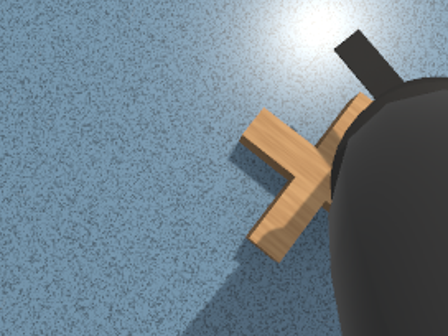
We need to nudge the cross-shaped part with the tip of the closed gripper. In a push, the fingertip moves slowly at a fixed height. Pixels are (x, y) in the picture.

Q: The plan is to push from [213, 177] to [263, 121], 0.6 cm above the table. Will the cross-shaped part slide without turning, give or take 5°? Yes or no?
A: No
